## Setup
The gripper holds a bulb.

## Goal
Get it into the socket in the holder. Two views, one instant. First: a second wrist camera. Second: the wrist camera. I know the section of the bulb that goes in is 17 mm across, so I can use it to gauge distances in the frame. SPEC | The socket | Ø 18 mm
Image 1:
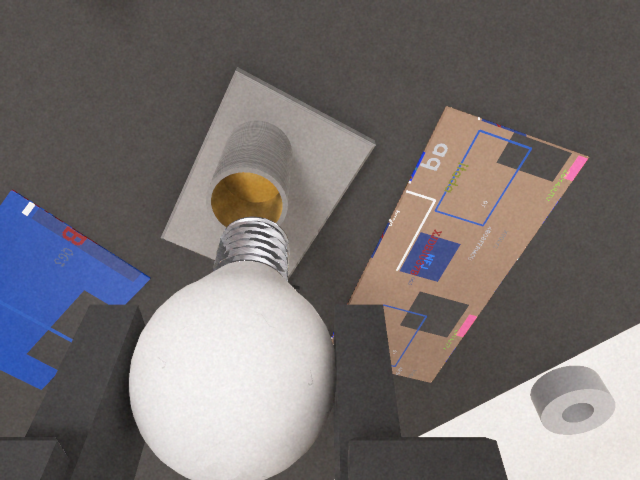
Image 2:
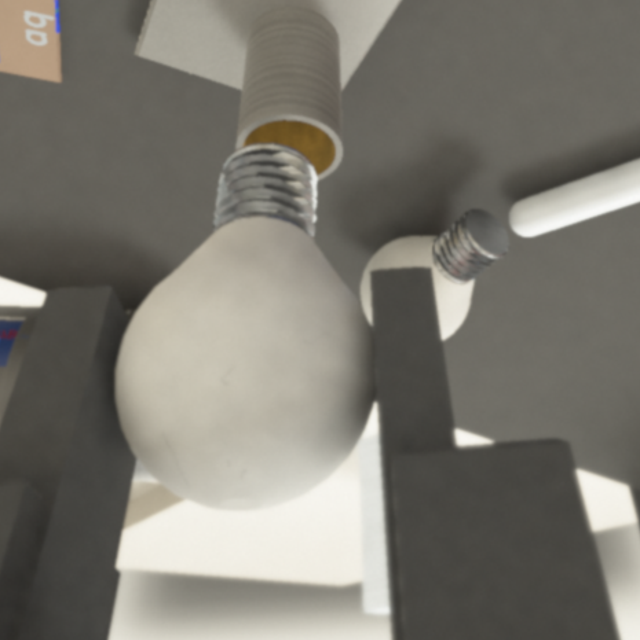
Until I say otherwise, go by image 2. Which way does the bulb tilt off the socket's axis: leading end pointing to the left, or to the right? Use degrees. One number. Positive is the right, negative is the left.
1
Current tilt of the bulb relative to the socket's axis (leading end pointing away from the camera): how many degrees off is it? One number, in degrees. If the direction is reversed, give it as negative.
3
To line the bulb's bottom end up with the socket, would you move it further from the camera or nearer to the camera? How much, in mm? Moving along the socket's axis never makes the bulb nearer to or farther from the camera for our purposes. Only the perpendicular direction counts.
4.9 mm further
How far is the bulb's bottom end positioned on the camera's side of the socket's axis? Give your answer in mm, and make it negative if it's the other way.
4.9
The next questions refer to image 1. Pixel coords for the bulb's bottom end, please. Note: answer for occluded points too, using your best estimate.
(255, 243)
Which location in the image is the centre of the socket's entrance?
(246, 204)
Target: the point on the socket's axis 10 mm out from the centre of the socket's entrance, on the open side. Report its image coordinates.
(242, 225)
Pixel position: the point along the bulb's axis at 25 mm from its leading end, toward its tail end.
(244, 319)
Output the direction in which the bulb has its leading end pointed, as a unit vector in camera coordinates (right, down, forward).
[-0.02, -0.59, 0.81]
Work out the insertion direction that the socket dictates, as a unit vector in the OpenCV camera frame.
[-0.01, -0.55, 0.84]
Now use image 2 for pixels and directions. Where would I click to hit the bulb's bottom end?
(269, 173)
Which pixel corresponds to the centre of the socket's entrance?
(289, 152)
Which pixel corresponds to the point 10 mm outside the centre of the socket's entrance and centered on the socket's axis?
(288, 192)
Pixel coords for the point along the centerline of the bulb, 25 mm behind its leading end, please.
(259, 292)
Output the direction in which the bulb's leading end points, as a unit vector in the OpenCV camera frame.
[-0.06, -0.76, 0.65]
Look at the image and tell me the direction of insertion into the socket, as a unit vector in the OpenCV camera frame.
[-0.07, -0.79, 0.61]
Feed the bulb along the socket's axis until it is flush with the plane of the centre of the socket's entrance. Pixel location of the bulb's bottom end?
(272, 133)
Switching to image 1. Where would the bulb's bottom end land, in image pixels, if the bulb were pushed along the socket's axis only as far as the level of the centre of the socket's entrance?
(259, 222)
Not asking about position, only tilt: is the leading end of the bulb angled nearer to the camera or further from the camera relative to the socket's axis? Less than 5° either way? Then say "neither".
neither
